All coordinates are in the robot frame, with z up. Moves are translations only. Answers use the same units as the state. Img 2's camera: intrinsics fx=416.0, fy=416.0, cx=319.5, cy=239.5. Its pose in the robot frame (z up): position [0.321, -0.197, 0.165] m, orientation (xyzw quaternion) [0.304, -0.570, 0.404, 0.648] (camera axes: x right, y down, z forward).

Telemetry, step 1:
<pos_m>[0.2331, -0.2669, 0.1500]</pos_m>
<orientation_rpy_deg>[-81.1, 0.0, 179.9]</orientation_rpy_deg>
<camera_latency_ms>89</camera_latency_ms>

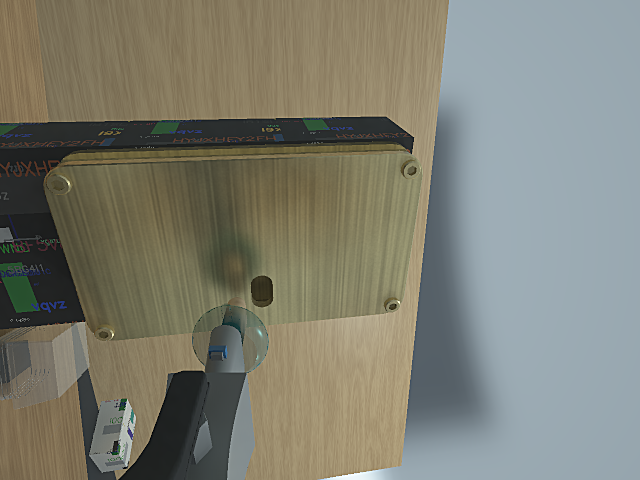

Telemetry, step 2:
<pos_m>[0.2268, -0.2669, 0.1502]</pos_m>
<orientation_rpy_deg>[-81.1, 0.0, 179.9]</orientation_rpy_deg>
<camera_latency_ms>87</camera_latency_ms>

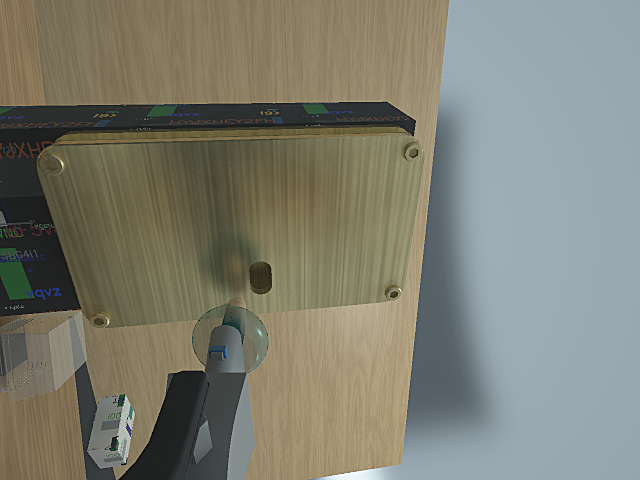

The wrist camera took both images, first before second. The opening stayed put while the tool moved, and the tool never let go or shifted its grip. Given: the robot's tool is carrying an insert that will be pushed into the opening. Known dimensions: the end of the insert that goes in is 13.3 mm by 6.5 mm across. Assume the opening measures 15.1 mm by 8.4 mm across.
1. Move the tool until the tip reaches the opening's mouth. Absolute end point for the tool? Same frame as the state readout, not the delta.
[0.2342, -0.2751, 0.1592]

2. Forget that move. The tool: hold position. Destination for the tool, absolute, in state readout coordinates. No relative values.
[0.2268, -0.2669, 0.1502]

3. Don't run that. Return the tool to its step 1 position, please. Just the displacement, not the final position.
[0.0063, 0.0000, -0.0002]
